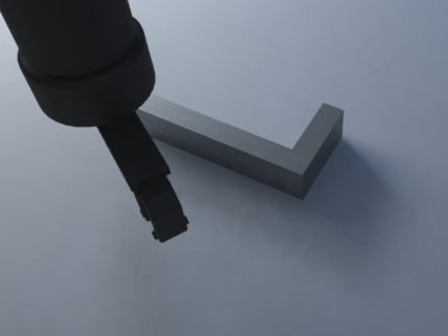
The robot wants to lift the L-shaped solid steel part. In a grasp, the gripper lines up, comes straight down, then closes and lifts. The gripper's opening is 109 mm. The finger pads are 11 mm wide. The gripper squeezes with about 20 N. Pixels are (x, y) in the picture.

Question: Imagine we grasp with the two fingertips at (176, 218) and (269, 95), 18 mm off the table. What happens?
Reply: It's held firmly, and lifts cleanly.
